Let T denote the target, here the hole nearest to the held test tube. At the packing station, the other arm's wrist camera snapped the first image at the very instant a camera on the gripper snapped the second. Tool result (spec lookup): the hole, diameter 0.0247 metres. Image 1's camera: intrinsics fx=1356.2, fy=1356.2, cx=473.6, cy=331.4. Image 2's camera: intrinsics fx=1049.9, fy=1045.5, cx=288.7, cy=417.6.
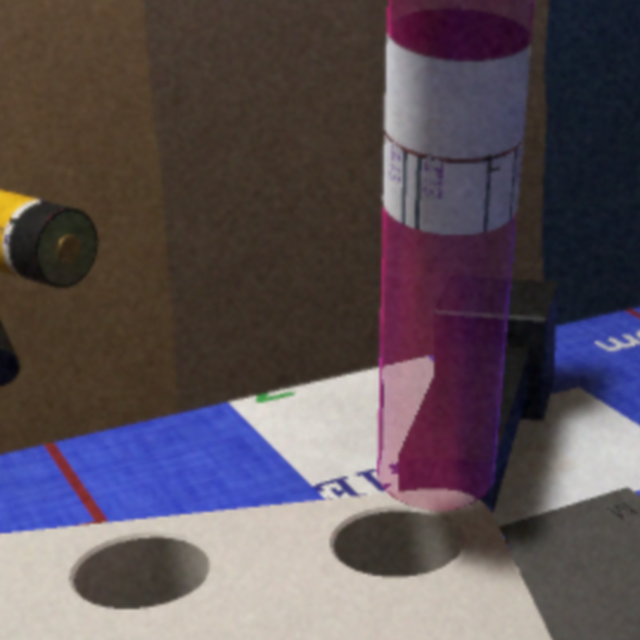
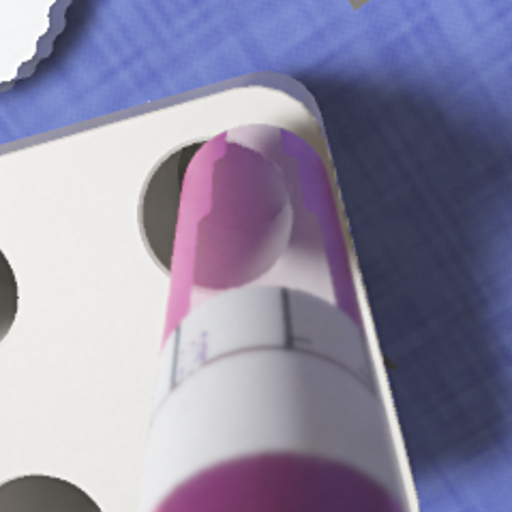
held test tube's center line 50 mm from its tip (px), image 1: [447, 251]
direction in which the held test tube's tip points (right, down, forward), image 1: [-0.06, 0.84, 0.55]
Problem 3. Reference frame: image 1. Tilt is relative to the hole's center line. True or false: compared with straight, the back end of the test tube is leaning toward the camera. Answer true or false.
true
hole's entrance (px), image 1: [397, 539]
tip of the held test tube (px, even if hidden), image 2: [256, 196]
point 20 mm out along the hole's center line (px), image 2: [206, 241]
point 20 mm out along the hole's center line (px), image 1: [396, 447]
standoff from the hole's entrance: 11 mm
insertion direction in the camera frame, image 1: [-0.01, 0.92, 0.39]
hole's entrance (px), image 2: [216, 217]
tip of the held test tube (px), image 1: [435, 476]
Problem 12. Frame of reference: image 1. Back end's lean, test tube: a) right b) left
a
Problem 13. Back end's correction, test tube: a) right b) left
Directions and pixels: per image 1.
b
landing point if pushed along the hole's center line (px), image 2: [259, 185]
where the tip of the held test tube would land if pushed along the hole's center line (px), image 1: [435, 526]
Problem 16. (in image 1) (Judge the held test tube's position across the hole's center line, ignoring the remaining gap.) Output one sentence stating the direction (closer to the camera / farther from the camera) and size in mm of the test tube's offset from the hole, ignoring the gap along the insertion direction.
The test tube is 5 mm farther from the camera.
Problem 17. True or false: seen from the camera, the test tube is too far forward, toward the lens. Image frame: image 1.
False
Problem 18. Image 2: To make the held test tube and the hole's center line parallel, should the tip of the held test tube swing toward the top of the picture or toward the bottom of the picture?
down
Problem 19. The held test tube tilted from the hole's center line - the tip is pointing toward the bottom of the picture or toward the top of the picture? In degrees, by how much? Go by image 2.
up, 10°
